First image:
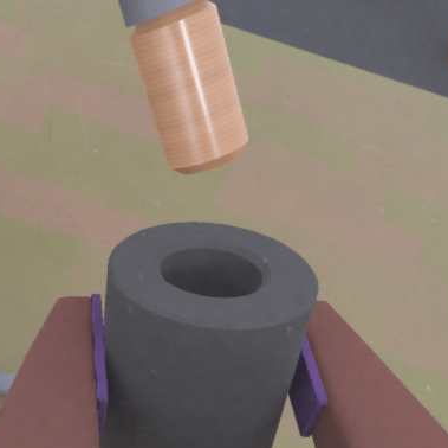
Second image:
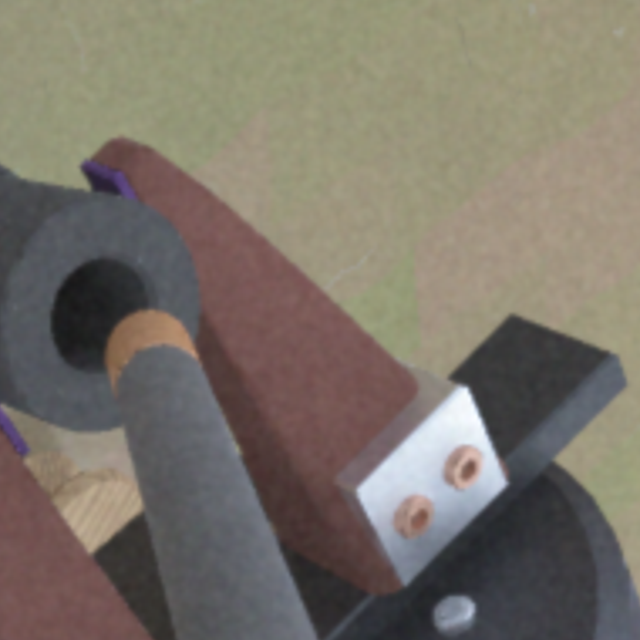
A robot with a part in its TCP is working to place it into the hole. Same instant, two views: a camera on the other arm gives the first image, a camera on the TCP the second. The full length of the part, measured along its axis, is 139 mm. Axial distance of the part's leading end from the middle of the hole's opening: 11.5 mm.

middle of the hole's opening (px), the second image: (103, 317)
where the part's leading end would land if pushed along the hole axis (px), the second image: (89, 334)
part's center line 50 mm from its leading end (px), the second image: (206, 524)
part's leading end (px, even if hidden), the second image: (147, 351)
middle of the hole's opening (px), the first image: (211, 266)
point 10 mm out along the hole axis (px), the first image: (228, 176)

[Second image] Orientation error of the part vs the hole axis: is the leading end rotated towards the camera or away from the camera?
away

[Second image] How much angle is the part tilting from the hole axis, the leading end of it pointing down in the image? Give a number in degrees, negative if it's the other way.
-11

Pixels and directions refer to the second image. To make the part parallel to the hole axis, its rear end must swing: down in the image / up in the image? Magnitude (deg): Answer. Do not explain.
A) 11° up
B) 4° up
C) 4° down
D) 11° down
A

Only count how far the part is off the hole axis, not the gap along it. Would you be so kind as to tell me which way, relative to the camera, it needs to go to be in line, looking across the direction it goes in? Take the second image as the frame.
Away from the camera

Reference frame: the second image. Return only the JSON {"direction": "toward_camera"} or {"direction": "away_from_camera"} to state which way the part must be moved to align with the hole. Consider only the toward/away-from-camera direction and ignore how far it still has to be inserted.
{"direction": "away_from_camera"}
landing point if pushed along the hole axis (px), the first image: (192, 267)
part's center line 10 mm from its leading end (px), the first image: (180, 55)
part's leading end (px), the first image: (209, 162)
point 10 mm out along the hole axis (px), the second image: (155, 332)

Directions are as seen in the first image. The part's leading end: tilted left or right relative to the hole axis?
right
